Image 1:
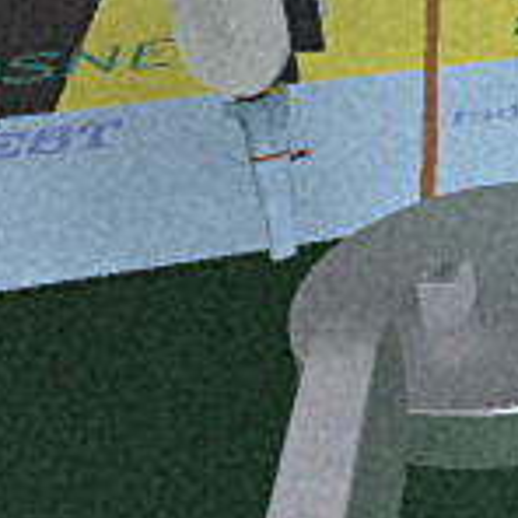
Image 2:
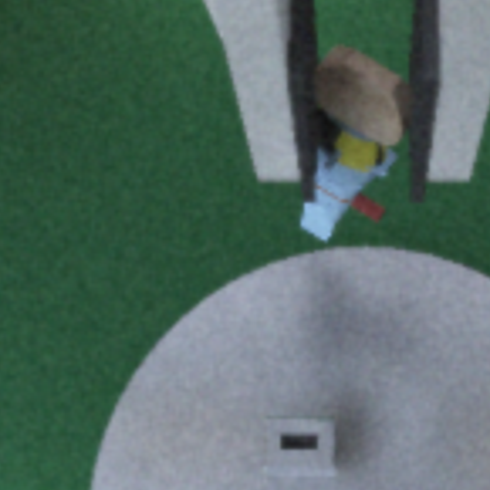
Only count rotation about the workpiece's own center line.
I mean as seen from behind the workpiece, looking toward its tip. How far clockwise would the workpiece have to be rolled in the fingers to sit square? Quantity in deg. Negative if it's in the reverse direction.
-31
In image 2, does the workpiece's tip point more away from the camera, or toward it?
away
